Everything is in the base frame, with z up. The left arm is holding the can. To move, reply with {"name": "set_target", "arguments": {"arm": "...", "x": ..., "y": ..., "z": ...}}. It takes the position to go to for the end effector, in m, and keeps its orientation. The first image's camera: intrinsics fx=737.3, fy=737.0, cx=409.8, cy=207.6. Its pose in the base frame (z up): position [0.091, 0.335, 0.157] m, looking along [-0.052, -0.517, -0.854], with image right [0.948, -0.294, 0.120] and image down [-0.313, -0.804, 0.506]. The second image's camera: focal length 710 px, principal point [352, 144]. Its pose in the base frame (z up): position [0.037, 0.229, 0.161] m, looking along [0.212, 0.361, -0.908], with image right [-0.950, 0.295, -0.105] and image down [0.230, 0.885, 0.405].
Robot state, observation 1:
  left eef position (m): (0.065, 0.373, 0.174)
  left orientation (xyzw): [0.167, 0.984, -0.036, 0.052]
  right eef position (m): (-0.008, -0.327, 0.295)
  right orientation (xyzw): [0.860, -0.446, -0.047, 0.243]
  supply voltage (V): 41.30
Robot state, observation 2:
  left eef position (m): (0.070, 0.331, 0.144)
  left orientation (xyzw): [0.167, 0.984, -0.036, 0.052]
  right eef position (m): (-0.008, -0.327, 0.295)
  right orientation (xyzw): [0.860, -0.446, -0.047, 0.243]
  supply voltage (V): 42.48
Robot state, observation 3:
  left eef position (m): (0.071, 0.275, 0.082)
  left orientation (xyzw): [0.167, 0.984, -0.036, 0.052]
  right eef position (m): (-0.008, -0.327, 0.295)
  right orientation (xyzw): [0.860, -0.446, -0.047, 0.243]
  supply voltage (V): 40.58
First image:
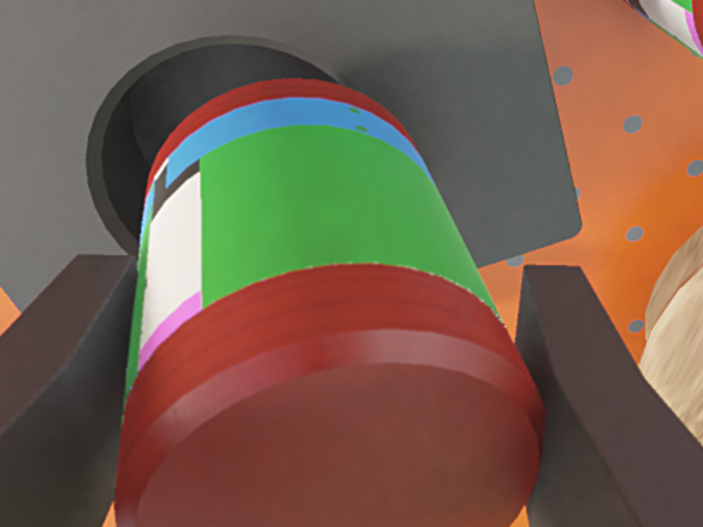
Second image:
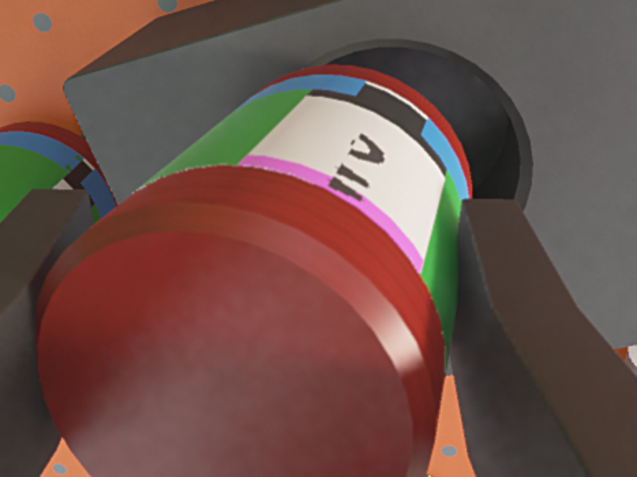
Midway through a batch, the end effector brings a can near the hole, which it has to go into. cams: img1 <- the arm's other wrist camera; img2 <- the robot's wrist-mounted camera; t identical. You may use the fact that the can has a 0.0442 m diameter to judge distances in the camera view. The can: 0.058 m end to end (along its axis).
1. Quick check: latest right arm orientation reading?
[0.860, -0.446, -0.047, 0.243]
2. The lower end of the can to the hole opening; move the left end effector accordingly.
{"name": "set_target", "arguments": {"arm": "left", "x": 0.064, "y": 0.278, "z": 0.076}}
